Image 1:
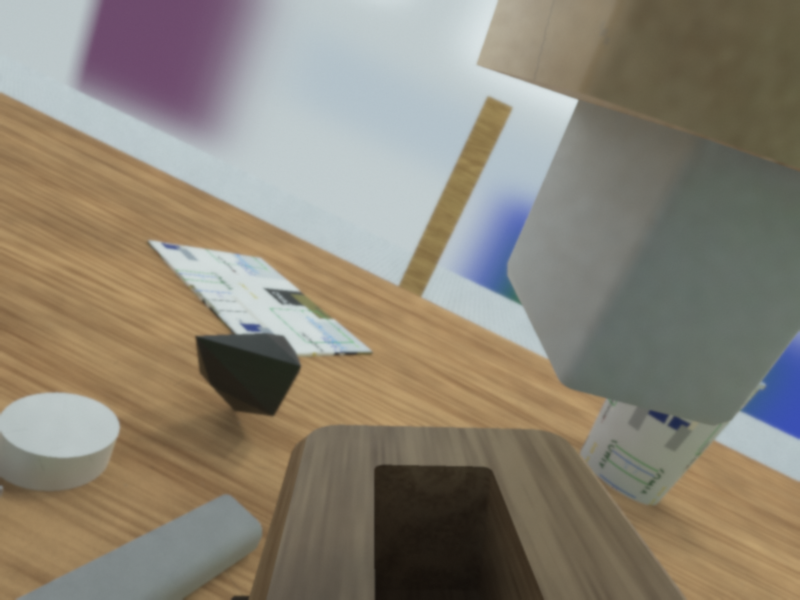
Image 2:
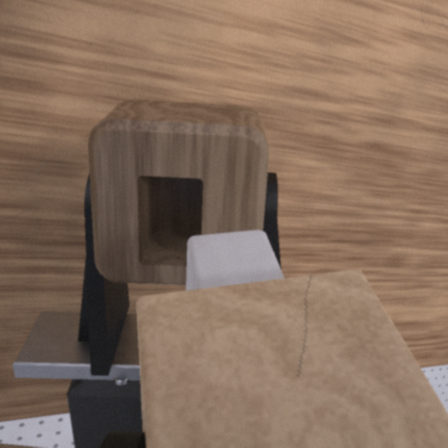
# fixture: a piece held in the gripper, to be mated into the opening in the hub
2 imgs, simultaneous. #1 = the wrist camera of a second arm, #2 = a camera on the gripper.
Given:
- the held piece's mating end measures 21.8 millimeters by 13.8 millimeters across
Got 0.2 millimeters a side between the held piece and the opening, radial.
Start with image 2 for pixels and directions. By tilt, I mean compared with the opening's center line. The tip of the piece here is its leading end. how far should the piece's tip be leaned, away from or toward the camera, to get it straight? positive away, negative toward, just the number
+11.2°
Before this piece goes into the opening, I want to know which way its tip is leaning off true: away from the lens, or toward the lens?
Toward the lens
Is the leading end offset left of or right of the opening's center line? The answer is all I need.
Right
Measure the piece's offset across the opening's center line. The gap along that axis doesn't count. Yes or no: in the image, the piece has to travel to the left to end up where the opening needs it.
Yes
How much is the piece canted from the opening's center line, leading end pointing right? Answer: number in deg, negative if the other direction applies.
-15.2
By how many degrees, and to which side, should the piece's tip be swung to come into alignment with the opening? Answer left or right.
15.2 degrees, right
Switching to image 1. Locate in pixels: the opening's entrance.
(445, 526)
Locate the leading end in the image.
(594, 336)
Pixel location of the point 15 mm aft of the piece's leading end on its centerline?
(681, 179)
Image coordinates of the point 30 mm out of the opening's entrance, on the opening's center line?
(470, 223)
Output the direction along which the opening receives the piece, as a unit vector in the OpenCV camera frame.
[-0.05, 0.97, 0.25]
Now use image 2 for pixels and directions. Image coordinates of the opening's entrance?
(170, 223)
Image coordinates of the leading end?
(222, 275)
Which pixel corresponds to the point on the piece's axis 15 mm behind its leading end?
(241, 342)
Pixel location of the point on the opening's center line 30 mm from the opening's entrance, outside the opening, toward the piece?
(146, 304)
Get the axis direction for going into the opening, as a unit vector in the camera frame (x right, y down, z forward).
[-0.03, -0.35, 0.93]
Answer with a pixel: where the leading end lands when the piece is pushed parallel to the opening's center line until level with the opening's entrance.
(224, 225)
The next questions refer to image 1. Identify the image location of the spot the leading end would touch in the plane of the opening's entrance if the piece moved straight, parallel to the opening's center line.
(566, 528)
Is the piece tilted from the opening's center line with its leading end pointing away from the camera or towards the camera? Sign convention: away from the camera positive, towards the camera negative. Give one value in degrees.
8.0
